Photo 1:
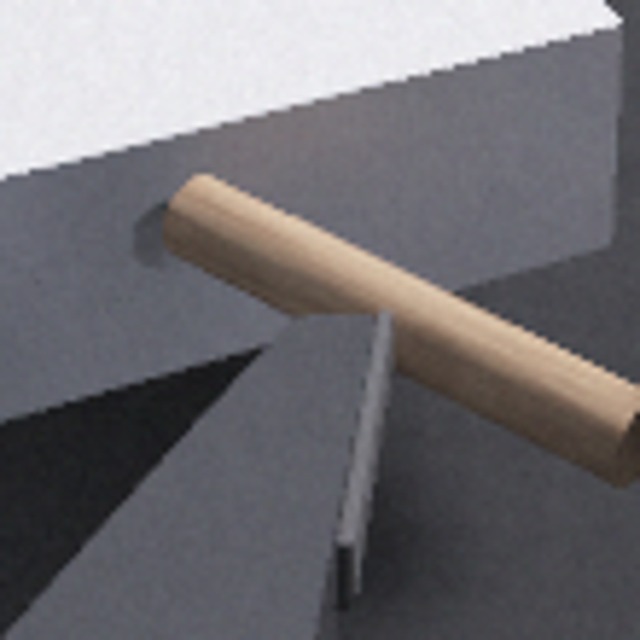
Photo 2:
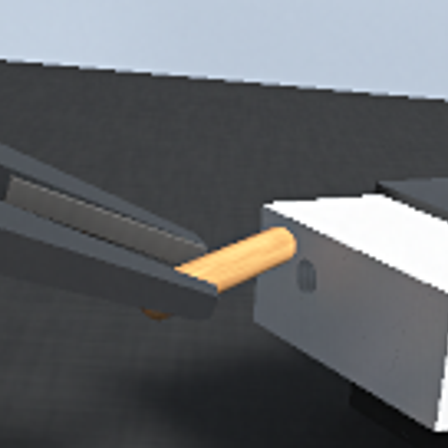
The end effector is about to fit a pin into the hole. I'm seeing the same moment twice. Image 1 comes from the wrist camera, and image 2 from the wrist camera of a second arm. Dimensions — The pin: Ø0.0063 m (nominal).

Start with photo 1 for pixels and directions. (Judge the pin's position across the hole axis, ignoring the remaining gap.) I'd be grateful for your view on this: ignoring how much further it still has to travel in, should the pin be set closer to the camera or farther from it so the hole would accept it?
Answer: farther
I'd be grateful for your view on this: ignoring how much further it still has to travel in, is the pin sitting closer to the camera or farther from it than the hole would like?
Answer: closer
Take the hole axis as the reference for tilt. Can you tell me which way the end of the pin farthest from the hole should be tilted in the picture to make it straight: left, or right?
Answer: Left
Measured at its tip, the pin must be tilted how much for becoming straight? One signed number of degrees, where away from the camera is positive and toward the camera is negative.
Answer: +10°
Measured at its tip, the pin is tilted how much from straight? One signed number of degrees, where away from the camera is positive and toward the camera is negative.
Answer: -10°
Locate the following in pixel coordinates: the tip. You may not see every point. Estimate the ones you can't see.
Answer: (191, 215)
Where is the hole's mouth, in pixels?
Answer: (170, 234)
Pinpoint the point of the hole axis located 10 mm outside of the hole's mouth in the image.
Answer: (212, 312)
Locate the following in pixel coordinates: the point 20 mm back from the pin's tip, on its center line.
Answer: (404, 323)
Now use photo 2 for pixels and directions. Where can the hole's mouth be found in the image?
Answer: (306, 277)
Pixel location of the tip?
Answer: (279, 245)
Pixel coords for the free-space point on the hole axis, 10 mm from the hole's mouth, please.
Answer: (259, 282)
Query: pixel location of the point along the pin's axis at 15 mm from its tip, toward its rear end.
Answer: (237, 263)
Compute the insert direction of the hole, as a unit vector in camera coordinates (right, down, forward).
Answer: [0.81, -0.15, 0.56]
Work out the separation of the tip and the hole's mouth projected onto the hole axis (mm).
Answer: 6.5
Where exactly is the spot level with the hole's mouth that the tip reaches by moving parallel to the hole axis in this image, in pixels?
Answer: (309, 242)
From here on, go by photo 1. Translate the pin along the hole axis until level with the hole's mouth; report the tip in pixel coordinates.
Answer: (165, 166)
